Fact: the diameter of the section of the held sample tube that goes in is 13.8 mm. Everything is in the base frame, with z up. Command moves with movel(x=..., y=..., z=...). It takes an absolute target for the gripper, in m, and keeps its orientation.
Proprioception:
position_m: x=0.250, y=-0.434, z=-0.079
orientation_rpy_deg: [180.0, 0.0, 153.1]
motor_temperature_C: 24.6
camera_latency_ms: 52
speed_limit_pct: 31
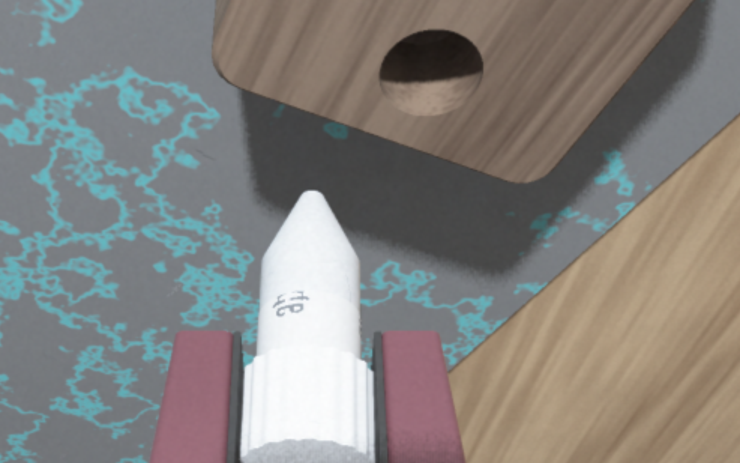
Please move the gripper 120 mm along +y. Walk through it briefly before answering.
Now at x=0.250, y=-0.434, z=-0.079
Move by x=0.000, y=0.120, z=0.000
x: 0.250 + 0.000 = 0.250
y: -0.434 + 0.120 = -0.314
z: -0.079 + 0.000 = -0.079
Answer: movel(x=0.250, y=-0.314, z=-0.079)
